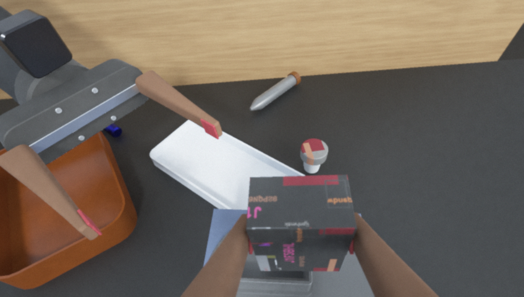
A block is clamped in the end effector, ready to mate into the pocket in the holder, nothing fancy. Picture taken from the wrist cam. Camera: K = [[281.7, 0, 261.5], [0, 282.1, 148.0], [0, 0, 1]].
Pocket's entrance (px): [269, 254]
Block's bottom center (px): [298, 248]
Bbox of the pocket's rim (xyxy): [232, 233, 305, 277]
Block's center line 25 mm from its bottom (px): [298, 232]
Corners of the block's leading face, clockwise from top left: [262, 228], [334, 227], [339, 271], [260, 270]
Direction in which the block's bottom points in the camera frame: [0.10, 0.62, 0.78]
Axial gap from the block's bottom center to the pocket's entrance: 20.3 mm
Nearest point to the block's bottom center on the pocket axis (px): [269, 242]
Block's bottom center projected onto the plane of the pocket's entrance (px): [296, 260]
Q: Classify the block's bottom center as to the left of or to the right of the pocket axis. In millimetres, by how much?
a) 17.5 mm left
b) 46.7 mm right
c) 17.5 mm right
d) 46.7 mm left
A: c
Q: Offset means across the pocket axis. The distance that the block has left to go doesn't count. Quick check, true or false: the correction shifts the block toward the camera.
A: False
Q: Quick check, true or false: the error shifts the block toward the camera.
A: True
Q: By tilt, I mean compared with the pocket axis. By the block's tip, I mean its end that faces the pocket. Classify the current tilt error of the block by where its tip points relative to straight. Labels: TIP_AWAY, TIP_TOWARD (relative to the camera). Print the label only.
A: TIP_AWAY
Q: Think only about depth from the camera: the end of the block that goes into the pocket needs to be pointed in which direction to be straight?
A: Toward the camera
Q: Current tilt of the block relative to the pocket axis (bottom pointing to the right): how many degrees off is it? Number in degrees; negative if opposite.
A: +4
